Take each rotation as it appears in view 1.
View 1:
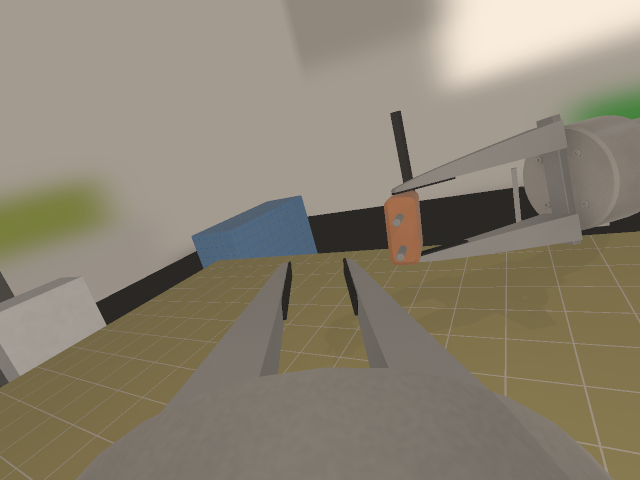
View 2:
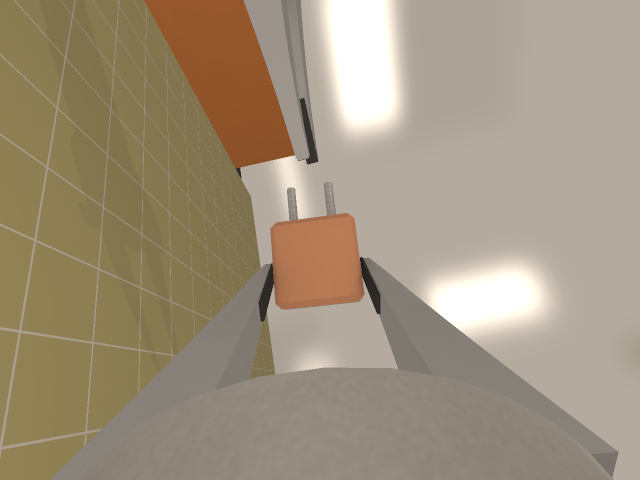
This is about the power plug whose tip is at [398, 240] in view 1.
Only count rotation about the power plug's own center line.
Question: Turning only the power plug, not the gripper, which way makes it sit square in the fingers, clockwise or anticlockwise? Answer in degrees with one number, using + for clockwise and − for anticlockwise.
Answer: -7
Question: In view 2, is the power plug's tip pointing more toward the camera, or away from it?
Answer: Away
